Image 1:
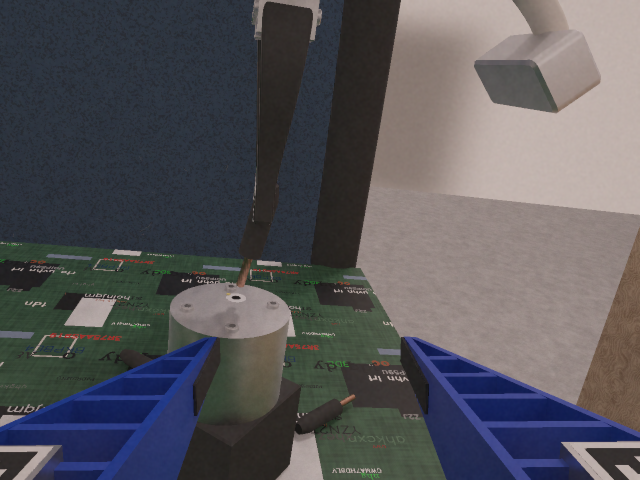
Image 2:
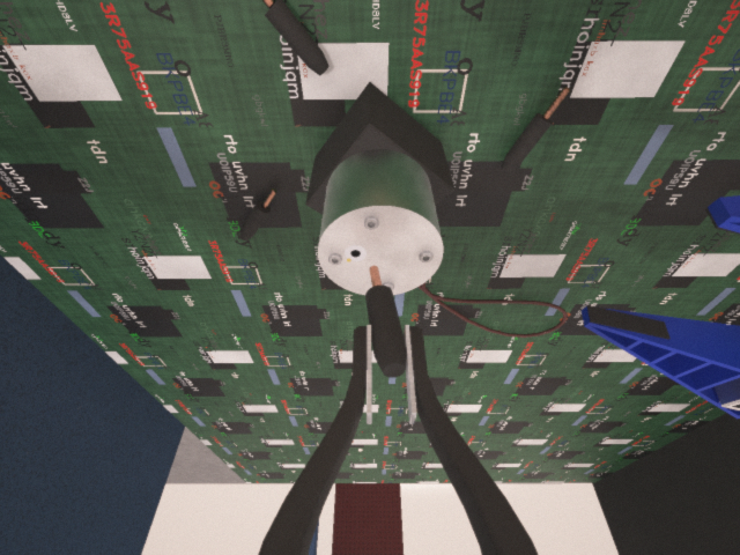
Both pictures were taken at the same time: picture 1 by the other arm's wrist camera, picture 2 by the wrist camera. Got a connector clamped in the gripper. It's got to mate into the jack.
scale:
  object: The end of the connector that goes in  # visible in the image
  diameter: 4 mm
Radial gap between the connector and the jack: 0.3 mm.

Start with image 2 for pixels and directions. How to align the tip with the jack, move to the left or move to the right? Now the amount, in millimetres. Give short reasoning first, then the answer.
Tip at x=373, y=268, jack at x=355, y=253
Gap along the axis ≈ 10.3 mm
Pushed straight in, it lands at x=373, y=251
Its miss has a component of 18.0 px to the right
Scale that way ≈ 2.23 px/mm
Offset = 18.0 / 2.23 = 8.1 mm
Answer: Left, 8.1 mm

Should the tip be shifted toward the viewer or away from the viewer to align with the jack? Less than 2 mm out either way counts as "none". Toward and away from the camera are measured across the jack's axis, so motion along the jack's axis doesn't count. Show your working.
Image 2: tip at x=373, y=268, jack at x=355, y=253
Image 1: tip at x=239, y=286, jack at x=236, y=297
Let g be the gap along the axis, d the offset away from image 2's camera, and s the offset to the right in image 2
s ≈ 8.0 mm
In image 2 it looks 6.1 mm out along the axis: 0.69 g + 0.72 d - 0.03 s = 6.1
In image 1 it looks 1.2 mm across the axis (right is positive): -1.0 d = 1.2
Solving: g = 10.4 mm, d = -1.2 mm
Answer: none

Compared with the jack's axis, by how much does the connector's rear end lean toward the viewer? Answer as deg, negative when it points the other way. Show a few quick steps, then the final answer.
If it were straight, the connector would be seen about 46° from end-on
It's seen about 37° from end-on
Its rear end leans 46 - 37 = 9° toward the viewer, so its tip points away from the viewer
Answer: 9

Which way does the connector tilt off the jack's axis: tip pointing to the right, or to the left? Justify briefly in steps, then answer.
Tip at x=373, y=268
50 mm back along its center line: x=392, y=361
If it were straight, that would be at x=374, y=376
The difference has a component of 16.1 px to the right
At about 3.08 px/mm, that's 16.1 / 3.08 = 5.2 mm
Its rear end leans asin(5.2 / 50) = 6° that way, so its tip points to the left
Answer: Left

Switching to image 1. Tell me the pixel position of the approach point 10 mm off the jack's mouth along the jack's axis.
x=237, y=279

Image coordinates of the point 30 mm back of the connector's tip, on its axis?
x=256, y=231

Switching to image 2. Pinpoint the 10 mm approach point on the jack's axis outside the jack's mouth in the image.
x=354, y=269

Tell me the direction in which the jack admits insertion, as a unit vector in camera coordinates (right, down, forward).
[0.00, -0.74, 0.67]

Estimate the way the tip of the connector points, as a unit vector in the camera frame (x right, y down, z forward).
[-0.11, -0.61, 0.79]

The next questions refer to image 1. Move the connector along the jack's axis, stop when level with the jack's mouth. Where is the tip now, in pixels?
x=237, y=305

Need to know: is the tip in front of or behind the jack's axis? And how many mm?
In front, 8.0 mm
